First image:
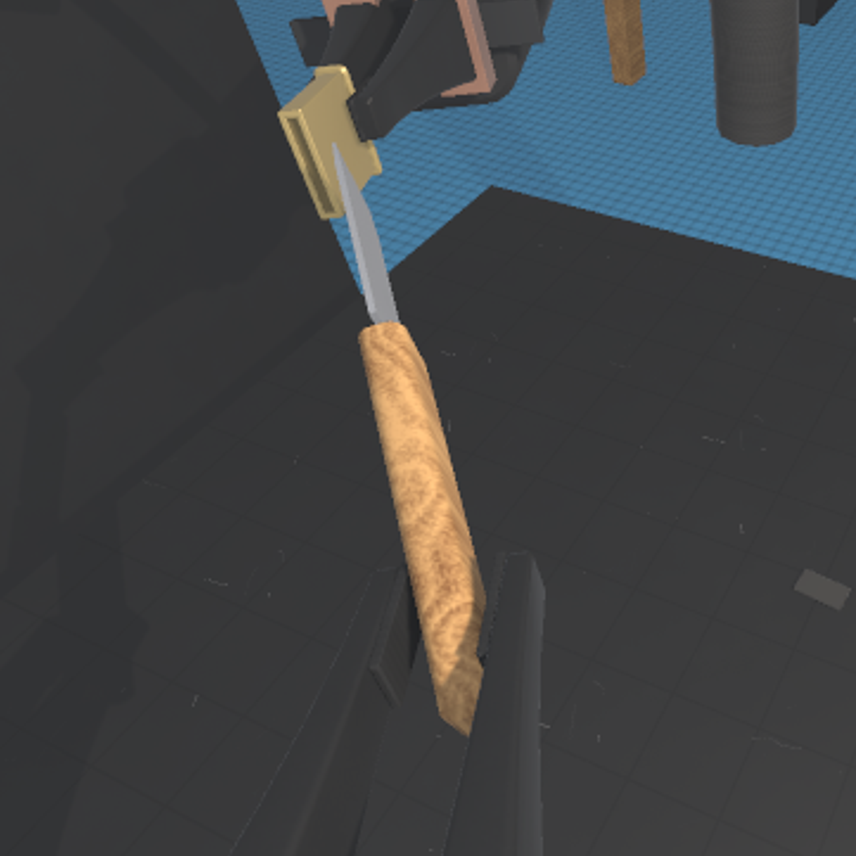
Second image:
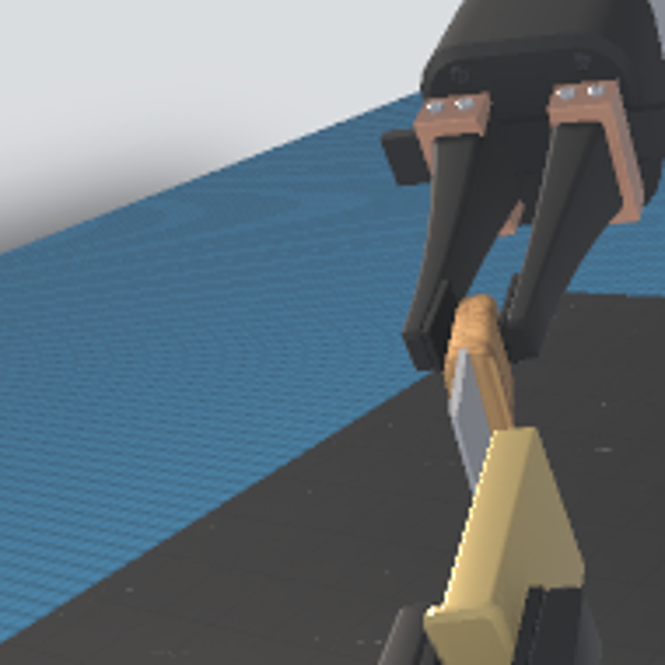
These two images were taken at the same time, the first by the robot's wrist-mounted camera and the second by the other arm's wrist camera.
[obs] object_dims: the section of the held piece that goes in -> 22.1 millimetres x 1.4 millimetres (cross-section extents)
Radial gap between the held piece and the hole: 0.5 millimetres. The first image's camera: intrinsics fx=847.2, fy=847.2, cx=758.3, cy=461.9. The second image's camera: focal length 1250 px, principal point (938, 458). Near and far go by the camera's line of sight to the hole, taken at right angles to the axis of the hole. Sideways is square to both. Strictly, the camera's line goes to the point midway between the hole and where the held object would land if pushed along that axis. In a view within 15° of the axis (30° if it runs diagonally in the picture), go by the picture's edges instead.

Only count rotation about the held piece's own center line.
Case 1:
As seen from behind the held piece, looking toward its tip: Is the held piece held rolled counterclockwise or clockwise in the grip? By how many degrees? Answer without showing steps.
clockwise, 3 degrees
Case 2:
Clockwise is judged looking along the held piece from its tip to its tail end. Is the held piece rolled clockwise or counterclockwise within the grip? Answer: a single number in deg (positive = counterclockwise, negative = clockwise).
3
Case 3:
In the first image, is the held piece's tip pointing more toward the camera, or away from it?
away
